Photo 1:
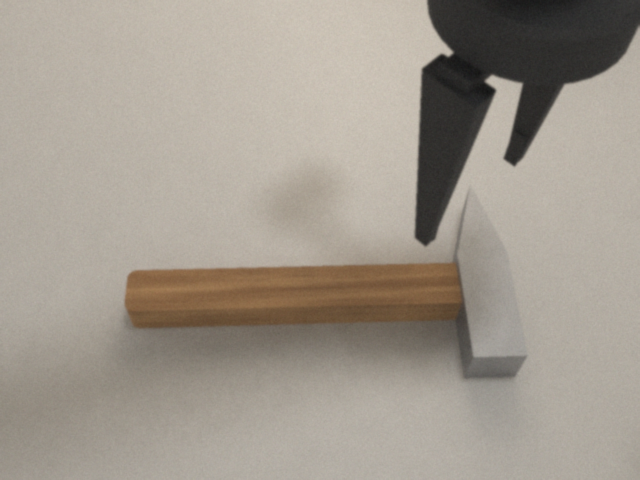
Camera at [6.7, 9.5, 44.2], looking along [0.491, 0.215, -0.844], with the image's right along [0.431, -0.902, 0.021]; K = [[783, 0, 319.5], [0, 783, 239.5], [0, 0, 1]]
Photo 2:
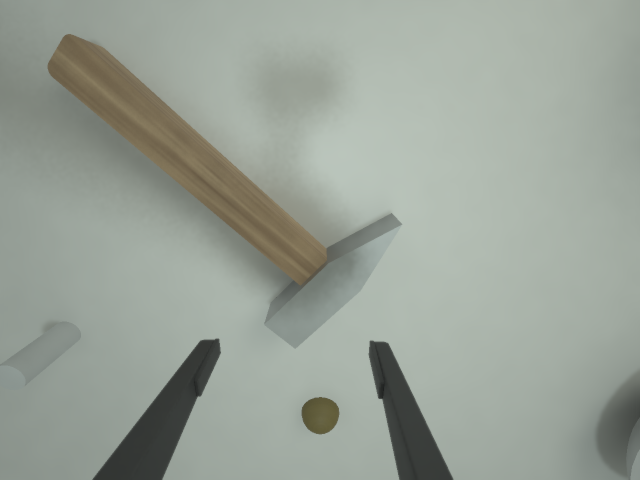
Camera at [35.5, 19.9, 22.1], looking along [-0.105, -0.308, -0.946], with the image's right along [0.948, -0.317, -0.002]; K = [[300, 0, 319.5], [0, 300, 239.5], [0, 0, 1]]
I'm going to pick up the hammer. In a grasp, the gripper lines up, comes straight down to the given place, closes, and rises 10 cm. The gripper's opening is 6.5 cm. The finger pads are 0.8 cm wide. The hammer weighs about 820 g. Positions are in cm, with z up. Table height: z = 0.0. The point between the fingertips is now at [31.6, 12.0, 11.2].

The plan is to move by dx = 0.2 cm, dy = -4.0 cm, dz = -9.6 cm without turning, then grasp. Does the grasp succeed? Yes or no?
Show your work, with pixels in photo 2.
Open fingertips: [283, 305] and [366, 306]
Their height above the table: 1.7 cm
Way in: a finger hits the hammer at [280, 319].
Answer: No

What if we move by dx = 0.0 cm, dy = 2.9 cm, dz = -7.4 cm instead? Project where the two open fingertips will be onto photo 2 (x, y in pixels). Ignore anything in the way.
[237, 233] and [339, 235]

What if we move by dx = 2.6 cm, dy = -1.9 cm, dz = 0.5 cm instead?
[289, 372] and [439, 374]

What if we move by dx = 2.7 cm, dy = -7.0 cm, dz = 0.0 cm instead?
[329, 441] and [459, 443]

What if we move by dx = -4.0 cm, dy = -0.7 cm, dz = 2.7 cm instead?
[108, 434] and [282, 436]

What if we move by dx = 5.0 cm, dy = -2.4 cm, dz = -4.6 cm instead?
[339, 303] and [449, 305]

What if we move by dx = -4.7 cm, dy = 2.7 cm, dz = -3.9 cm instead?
[144, 283] and [263, 284]

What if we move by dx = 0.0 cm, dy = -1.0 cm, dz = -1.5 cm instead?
[238, 341] and [369, 343]

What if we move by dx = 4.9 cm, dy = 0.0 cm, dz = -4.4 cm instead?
[324, 270] and [440, 272]
